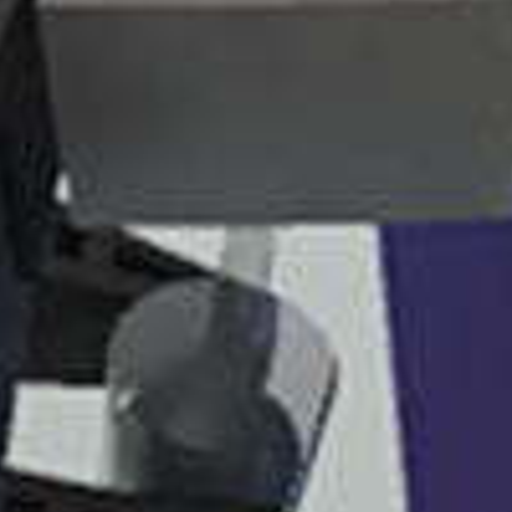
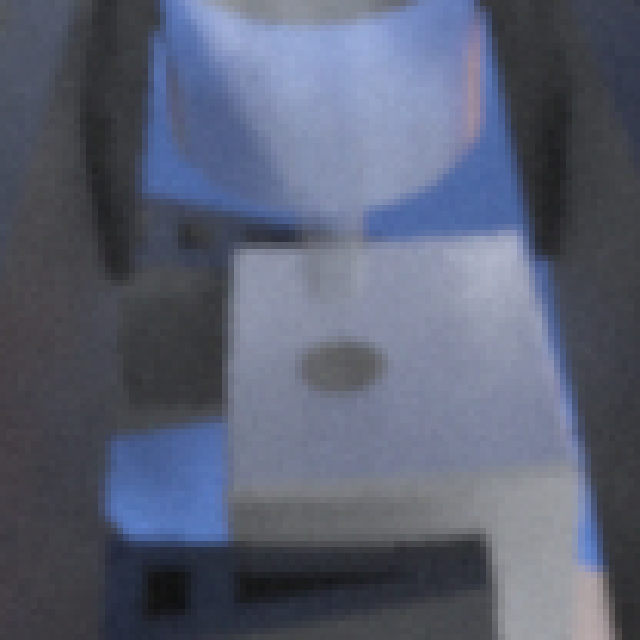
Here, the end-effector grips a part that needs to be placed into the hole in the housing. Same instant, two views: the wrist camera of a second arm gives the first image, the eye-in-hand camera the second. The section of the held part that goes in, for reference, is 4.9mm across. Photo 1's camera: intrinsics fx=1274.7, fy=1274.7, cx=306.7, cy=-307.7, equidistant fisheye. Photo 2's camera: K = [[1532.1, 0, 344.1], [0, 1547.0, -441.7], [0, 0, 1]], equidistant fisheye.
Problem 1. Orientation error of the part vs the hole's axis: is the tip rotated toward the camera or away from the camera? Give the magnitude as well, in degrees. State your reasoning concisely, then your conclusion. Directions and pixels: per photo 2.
Tip at [334, 286]
20 mm back along its center line: [322, 67]
If it were straight, that would be at [320, 38]
The difference has a component of 24.2 px toward the camera
At about 6.83 px/mm, that's 24.2 / 6.83 = 3.5 mm
Its rear end leans asin(3.5 / 20) = 10° that way, so its tip points away from the camera
Answer: 10° away
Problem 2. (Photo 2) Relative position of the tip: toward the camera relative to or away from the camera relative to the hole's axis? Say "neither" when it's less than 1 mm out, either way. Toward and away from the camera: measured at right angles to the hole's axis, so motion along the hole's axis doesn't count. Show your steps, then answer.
Photo 2: tip at [334, 286], hole at [341, 366]
Photo 1: tip at [251, 237], hole at [268, 156]
Let g be the gap along the axis, d the offset away from photo 2's camera, and s the offset to the right in photo 2
s ≈ -0.1 mm
In photo 2 it looks 5.9 mm out along the axis: 0.79 g + 0.62 d = 5.9
In photo 1 it looks -1.6 mm across the axis (right is positive): 1.0 d + 0.03 s = -1.6
Solving: g = 8.7 mm, d = -1.6 mm
Answer: Toward
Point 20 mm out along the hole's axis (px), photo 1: [276, 325]
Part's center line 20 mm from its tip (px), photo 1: [220, 385]
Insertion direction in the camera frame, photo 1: [-0.01, -0.93, -0.36]
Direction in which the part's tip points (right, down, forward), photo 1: [0.16, -0.92, -0.35]
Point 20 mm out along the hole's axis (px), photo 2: [328, 140]
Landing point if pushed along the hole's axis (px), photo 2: [339, 379]
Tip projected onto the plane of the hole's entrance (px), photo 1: [247, 157]
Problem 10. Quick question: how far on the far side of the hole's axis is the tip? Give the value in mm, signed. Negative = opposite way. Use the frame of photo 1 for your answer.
-0.1
